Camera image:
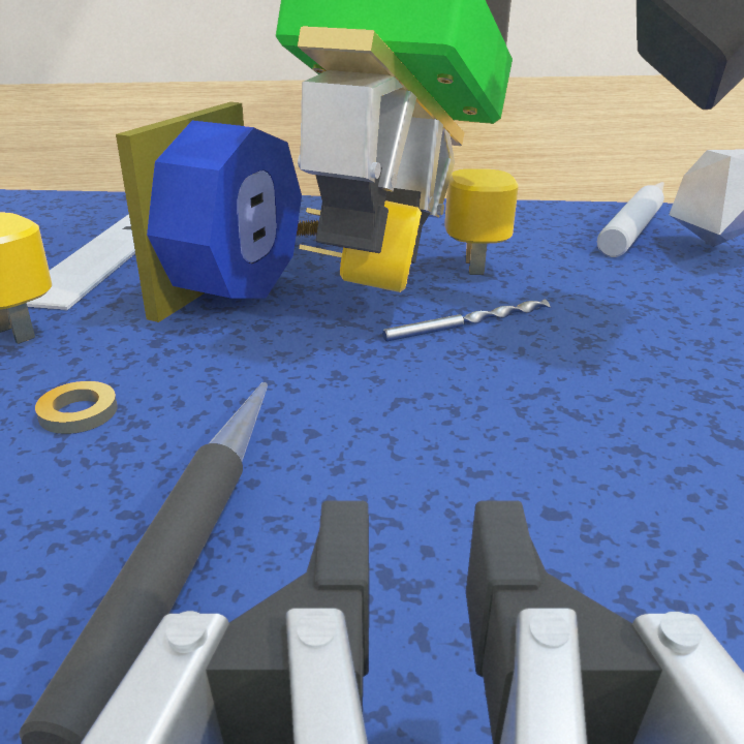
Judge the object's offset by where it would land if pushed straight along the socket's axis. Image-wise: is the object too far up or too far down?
Too far down
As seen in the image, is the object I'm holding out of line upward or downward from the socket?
downward
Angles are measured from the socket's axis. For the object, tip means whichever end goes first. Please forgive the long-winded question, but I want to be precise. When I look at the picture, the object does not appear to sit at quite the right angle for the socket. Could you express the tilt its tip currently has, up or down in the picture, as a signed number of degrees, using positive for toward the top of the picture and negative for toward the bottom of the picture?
+2°
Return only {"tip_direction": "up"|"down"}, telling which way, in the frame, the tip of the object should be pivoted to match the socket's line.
{"tip_direction": "down"}
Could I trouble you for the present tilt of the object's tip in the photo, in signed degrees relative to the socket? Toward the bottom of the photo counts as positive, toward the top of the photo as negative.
-2°
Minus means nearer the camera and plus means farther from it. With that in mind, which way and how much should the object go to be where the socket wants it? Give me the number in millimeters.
+1.3 mm
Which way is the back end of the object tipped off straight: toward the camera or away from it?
The back end is tipped away from the camera.
